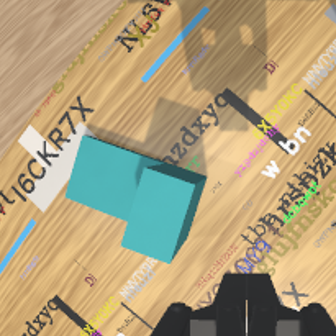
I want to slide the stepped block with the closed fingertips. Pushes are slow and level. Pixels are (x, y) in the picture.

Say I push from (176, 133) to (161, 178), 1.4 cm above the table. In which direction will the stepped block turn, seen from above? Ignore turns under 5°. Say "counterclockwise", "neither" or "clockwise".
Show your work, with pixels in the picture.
In the picture, it goes mostly down.
The center of mass is at (151, 198). Projected to the push's height, it's at (155, 196).
The push's line passes through the center of mass.
Pushing down, through the center of mass, slides it with almost no turn.
Answer: neither
